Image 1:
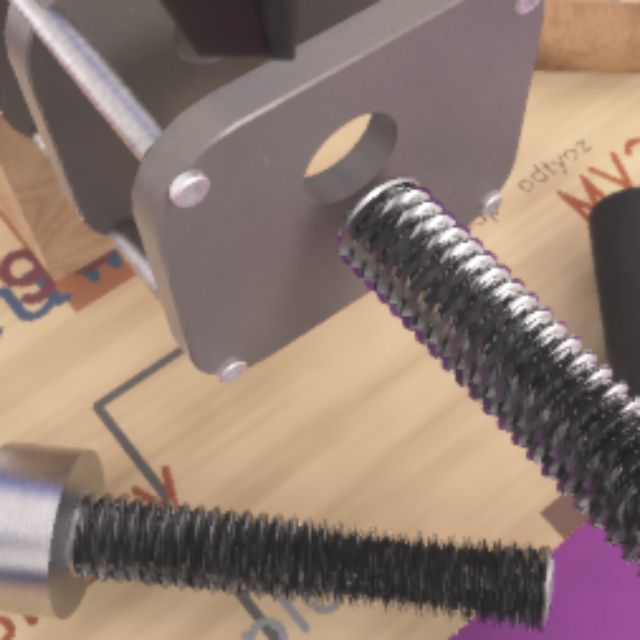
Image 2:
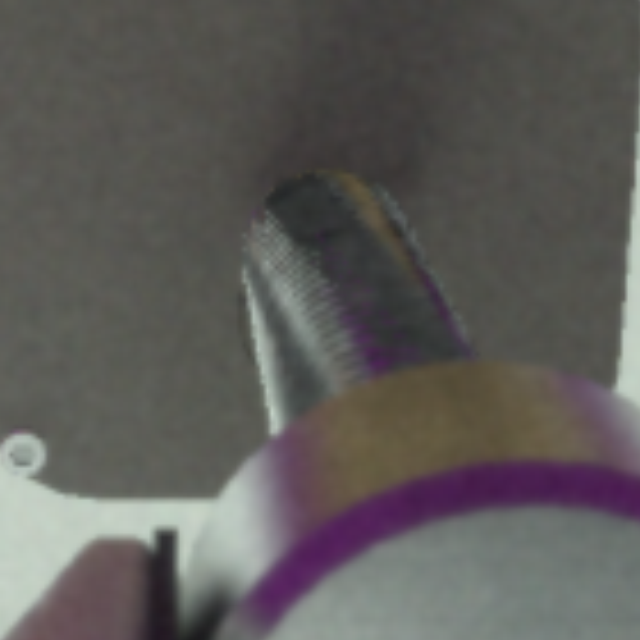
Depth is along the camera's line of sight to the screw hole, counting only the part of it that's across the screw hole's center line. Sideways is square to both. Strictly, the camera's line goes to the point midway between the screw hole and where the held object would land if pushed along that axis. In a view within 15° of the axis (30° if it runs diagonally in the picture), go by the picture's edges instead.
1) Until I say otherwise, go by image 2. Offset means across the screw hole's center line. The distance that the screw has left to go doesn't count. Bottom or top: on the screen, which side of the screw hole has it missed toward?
top
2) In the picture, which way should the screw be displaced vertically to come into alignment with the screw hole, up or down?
Down
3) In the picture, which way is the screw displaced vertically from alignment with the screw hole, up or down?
Up
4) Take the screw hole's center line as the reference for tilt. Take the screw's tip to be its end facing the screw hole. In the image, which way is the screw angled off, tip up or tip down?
Tip up
